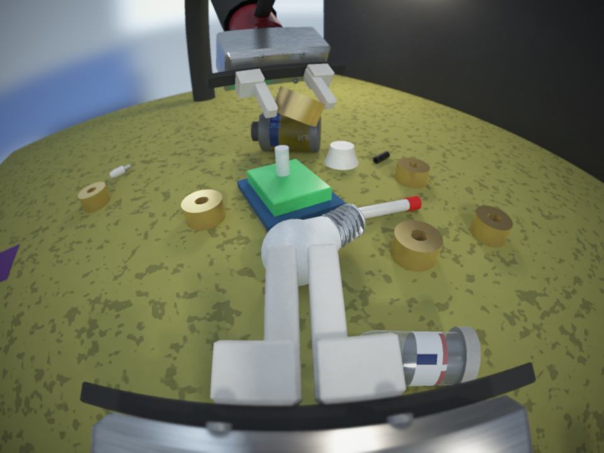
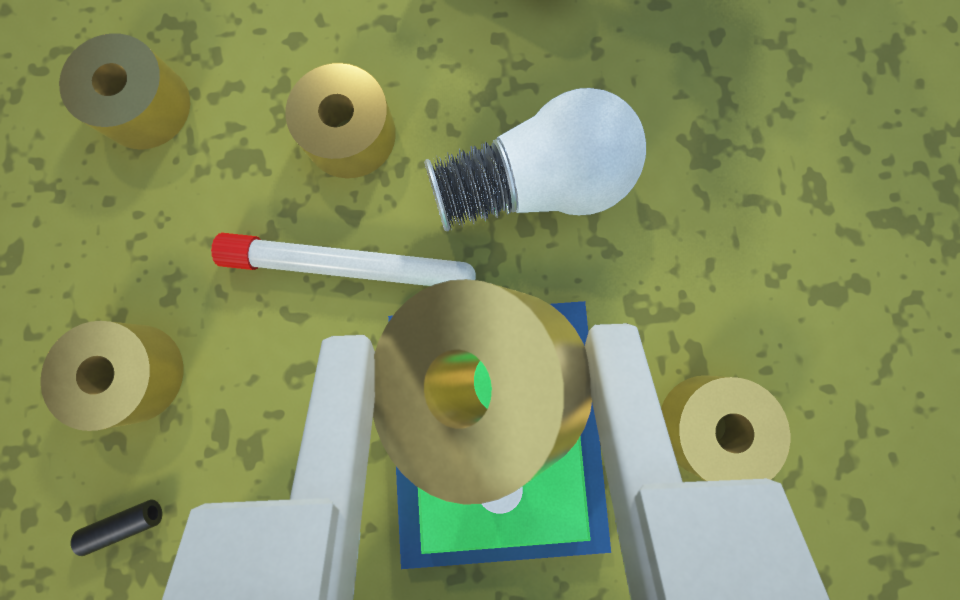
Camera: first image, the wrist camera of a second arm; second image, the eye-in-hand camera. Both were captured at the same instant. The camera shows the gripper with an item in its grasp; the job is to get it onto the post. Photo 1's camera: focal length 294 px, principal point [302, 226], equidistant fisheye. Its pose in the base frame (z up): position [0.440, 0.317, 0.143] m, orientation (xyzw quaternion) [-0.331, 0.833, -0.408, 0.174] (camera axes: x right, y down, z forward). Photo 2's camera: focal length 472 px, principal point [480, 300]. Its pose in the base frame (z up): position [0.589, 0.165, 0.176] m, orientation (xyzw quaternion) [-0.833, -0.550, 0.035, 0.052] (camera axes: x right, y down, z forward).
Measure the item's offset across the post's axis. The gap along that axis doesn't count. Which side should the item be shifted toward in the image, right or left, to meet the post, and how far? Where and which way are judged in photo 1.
Left, 10.6 mm

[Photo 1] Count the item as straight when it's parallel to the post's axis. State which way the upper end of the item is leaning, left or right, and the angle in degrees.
Right, 25 degrees

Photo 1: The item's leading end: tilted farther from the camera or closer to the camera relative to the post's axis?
Closer

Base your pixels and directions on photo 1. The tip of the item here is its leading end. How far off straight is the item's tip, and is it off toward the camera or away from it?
11°, toward the camera

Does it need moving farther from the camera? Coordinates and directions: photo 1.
Yes.

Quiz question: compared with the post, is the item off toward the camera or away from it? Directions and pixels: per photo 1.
Toward it
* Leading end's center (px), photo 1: [293, 117]
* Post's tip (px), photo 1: [281, 147]
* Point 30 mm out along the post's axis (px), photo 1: [280, 115]
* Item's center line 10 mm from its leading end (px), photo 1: [298, 105]
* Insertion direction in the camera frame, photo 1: [0.02, 0.80, 0.61]
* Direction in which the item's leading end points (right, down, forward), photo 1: [-0.39, 0.83, 0.39]
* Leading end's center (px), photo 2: [502, 381]
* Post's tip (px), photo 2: [499, 489]
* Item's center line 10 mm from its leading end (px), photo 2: [479, 385]
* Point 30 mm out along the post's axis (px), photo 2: [505, 530]
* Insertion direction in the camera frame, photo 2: [0.00, 0.13, 0.99]
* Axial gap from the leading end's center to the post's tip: 35.5 mm
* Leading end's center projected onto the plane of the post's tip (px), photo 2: [496, 375]
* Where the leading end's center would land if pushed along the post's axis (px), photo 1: [295, 160]

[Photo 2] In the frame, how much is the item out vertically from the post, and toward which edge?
29.7 mm, toward the top edge

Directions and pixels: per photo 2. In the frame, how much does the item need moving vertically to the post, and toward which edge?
29.7 mm, toward the bottom edge
